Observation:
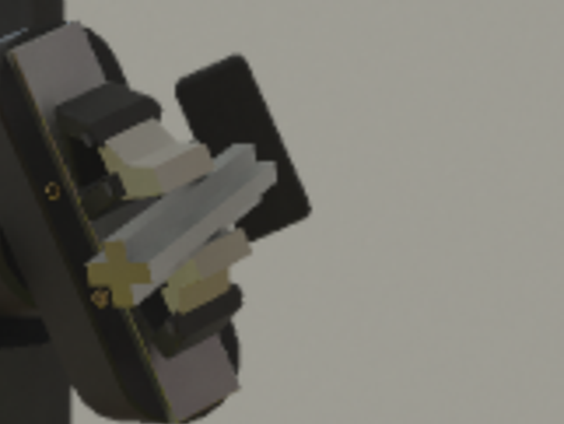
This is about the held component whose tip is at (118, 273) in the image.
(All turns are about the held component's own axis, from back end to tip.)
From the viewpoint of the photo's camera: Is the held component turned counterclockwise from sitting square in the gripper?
no

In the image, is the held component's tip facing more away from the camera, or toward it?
toward
